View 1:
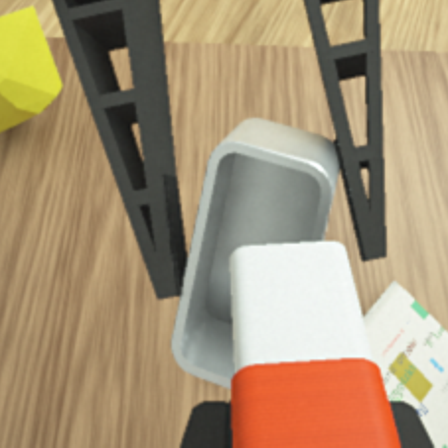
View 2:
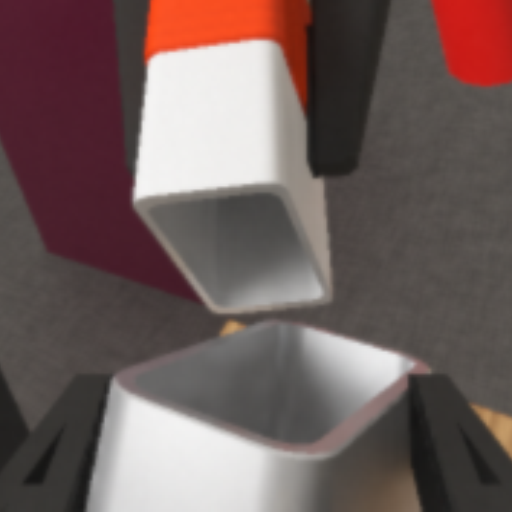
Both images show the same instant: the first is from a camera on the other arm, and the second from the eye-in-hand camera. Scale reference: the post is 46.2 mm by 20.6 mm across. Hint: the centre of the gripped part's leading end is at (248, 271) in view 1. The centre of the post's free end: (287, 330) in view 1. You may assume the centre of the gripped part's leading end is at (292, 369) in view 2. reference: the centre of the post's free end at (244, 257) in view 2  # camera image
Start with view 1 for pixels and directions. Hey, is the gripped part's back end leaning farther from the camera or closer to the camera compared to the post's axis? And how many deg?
26 degrees farther
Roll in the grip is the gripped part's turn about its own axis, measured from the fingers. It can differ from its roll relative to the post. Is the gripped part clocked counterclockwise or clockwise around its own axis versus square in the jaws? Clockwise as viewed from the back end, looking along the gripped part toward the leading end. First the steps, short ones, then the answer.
Across its leading end, its midline runs from (188, 251) to (311, 292)
Square in the fingers, that would run from (189, 278) to (311, 264)
So it's rolled about 25° counterclockwise
=> Counterclockwise
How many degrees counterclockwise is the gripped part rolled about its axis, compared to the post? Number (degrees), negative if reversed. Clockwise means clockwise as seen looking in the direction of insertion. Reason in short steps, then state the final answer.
Across its leading end, its midline runs from (188, 251) to (311, 292)
Matched to the post, that would run from (187, 263) to (313, 279)
So it's rolled about 11° counterclockwise
=> 11
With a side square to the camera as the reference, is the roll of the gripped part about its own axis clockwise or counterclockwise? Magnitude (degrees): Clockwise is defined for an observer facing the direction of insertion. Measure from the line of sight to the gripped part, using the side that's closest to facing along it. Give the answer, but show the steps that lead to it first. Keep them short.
Across its leading end, its midline runs from (188, 251) to (311, 292)
Square to the camera, that would run from (192, 239) to (307, 305)
So it's rolled about 13° clockwise
=> 13 degrees clockwise
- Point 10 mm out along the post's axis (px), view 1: (281, 285)
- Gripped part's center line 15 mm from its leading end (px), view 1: (262, 241)
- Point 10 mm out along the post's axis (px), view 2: (244, 336)
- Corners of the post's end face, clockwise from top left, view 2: (126, 198), (283, 179), (335, 303), (214, 315)
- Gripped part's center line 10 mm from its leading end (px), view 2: (280, 463)
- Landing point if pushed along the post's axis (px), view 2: (287, 254)
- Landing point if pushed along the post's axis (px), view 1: (253, 334)
